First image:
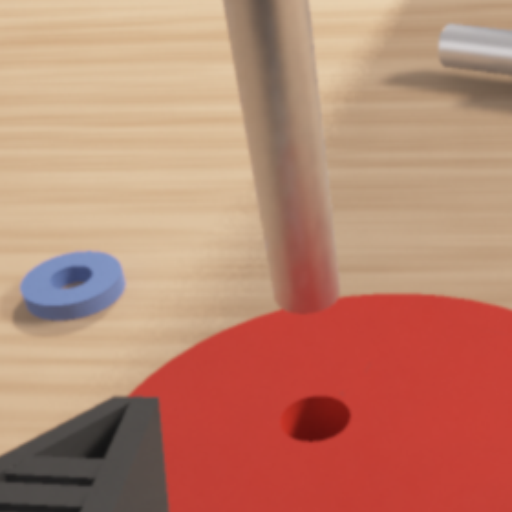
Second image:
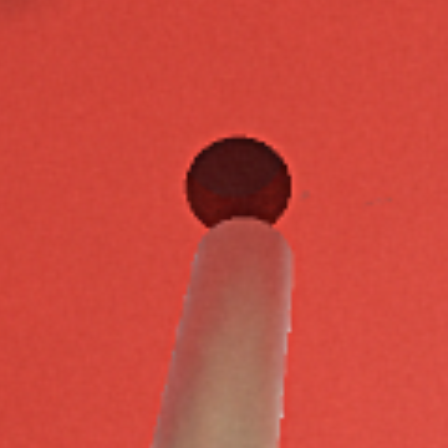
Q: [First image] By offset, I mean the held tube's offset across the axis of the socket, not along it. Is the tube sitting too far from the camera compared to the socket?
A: No
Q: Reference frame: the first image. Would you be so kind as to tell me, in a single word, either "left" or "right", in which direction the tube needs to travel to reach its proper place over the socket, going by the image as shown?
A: left
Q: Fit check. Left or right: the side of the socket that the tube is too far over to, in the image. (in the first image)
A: Right
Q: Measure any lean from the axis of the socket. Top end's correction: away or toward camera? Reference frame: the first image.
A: away
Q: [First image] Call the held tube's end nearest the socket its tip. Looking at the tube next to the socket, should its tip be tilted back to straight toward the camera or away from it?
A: Its tip should be tilted back toward the camera.
